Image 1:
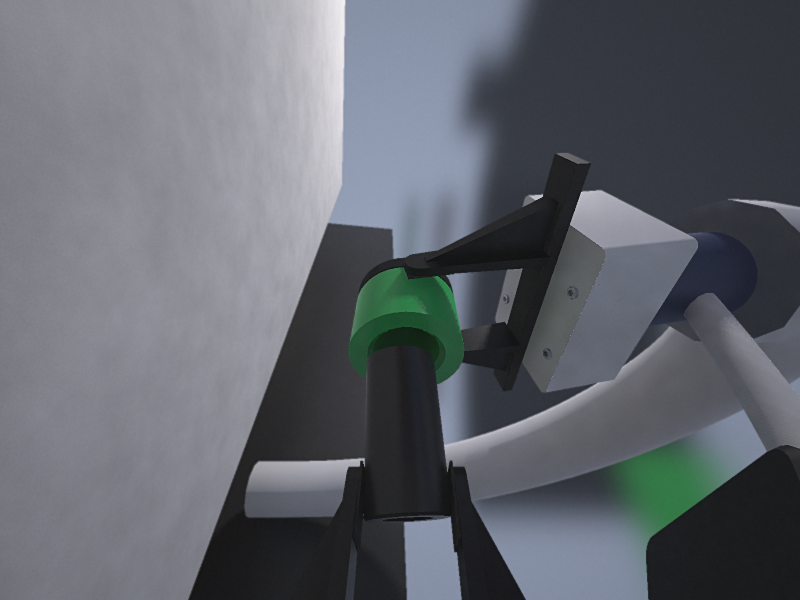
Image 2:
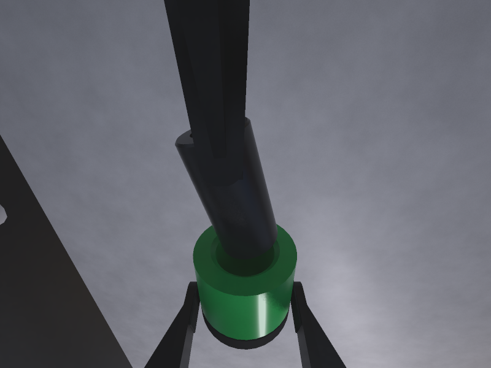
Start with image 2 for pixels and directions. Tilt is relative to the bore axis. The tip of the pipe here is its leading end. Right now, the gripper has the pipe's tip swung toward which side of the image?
Right
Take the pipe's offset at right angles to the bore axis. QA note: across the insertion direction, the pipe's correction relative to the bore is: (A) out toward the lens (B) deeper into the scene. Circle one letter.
A
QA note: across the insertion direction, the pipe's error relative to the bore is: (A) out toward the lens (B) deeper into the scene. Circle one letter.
B
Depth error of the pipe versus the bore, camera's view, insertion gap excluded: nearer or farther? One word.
farther
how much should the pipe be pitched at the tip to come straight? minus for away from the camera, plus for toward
+3°
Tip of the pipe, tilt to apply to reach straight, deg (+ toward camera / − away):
3°
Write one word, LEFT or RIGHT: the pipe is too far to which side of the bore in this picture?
RIGHT
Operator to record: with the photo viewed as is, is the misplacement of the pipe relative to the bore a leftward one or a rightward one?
Rightward
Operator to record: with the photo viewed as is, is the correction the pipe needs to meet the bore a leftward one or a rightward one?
Leftward
